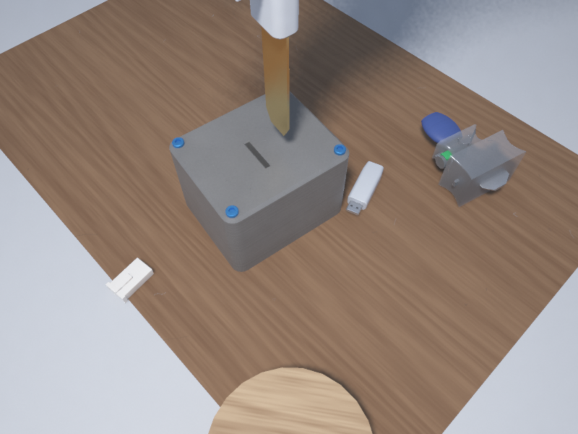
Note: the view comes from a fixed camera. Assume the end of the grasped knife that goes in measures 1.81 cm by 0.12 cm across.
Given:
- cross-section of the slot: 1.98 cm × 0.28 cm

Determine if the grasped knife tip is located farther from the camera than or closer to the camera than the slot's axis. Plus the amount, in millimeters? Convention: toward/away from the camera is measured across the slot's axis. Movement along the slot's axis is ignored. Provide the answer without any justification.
Farther, 5.6 mm
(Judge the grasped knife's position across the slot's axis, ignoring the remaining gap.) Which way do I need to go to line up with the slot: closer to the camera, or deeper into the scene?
Closer to the camera.
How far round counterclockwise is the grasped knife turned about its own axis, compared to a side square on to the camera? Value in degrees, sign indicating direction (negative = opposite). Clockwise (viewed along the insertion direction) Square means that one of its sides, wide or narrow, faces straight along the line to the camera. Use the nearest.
33
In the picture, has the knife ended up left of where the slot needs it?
No
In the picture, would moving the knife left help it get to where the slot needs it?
Yes
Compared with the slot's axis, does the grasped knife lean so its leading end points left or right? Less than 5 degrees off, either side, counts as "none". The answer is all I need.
none
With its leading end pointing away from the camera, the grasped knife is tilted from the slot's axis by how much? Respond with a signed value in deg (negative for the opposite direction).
3
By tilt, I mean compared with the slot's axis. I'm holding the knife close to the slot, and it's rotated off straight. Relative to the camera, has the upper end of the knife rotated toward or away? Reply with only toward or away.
toward
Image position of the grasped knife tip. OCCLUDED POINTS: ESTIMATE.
[277, 128]
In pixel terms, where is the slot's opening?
[257, 153]
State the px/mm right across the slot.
1.9
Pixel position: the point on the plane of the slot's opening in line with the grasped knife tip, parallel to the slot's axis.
[278, 144]
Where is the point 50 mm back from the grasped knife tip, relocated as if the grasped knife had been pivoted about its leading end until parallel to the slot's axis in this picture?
[275, 46]
